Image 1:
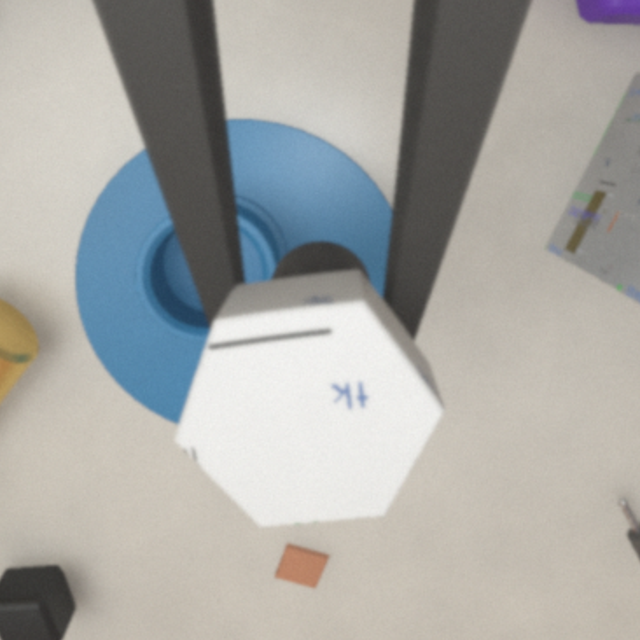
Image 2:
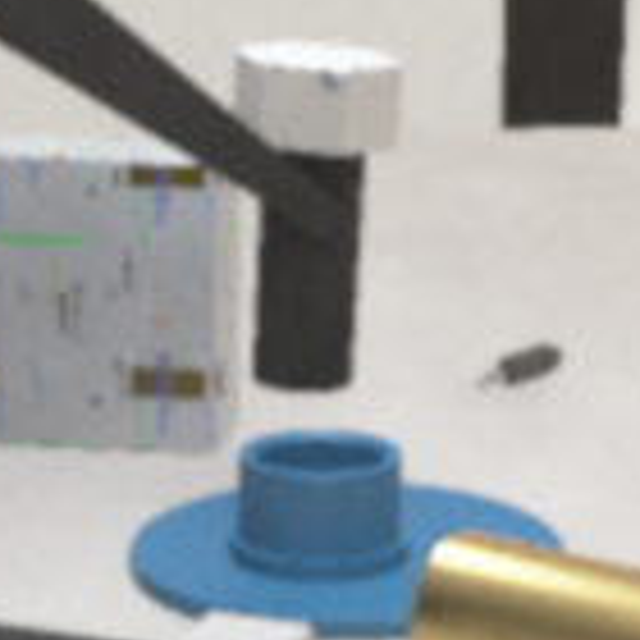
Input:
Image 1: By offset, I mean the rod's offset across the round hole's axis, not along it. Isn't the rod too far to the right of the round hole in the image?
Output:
Yes

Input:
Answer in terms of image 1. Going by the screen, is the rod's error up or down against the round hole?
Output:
The error is down on the screen.

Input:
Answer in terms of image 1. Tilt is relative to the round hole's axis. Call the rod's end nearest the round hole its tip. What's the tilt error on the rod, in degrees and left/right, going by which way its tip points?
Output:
2° right

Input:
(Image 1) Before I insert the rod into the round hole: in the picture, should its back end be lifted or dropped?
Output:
Lifted

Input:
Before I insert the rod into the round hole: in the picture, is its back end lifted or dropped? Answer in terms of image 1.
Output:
Dropped
